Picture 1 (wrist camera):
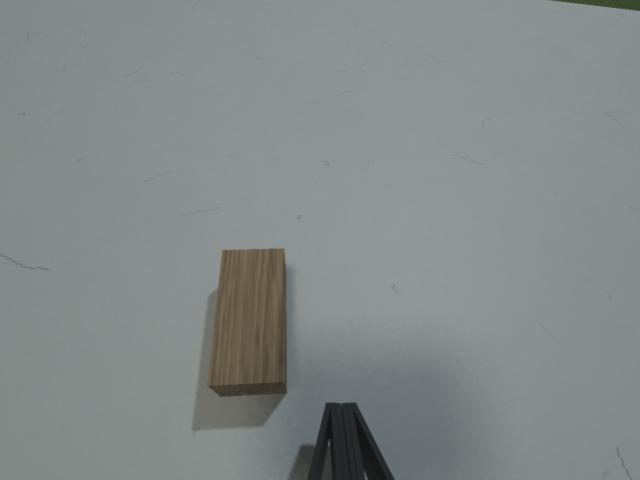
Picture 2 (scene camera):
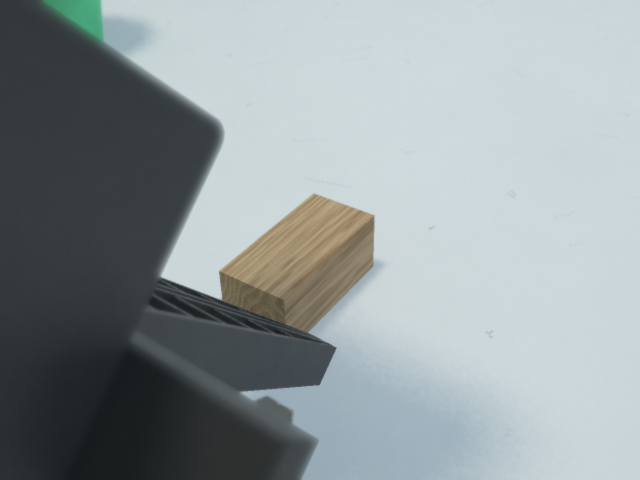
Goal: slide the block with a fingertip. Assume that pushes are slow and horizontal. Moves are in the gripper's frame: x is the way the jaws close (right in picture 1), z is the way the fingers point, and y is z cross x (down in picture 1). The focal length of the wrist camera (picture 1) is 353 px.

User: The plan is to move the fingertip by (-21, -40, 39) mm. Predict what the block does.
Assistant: It slides, and turns counterclockwise by about 10° (seen from above).

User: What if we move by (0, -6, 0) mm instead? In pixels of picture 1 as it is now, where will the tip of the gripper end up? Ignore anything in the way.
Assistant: (341, 399)
